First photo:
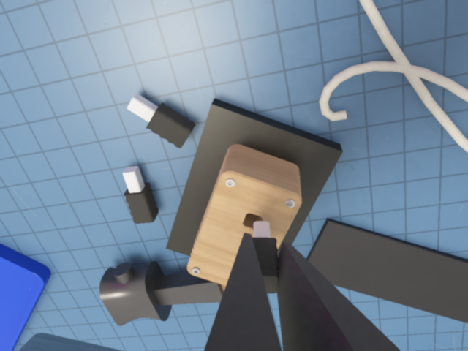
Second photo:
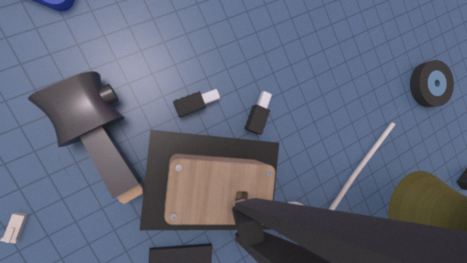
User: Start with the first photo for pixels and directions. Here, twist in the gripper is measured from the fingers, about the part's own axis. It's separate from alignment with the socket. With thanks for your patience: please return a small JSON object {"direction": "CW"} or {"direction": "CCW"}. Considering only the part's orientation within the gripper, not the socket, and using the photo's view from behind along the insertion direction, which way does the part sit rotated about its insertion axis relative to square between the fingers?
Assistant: {"direction": "CCW"}
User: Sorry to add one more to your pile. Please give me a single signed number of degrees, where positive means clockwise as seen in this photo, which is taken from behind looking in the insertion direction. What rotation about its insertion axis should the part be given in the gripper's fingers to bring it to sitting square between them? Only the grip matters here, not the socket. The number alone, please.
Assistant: 13
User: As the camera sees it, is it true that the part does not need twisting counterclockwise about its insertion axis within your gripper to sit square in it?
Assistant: Yes
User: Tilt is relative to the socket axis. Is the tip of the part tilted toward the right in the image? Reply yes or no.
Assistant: no
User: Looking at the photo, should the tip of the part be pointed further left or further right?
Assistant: It should be pointed further right.
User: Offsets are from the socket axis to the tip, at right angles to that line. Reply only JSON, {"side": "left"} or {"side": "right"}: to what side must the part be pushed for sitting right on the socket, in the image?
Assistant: {"side": "left"}
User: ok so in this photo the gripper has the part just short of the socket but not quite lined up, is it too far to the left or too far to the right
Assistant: too far to the right
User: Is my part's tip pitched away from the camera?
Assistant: No.
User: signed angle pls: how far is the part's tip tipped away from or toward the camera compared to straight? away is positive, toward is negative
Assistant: -8°
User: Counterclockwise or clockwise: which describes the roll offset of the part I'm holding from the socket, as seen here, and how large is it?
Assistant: Counterclockwise, 20°.
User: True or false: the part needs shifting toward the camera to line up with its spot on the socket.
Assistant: True
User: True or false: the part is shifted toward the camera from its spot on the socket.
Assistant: False
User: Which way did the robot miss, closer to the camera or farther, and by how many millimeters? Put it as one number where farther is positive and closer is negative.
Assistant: +2.0 mm
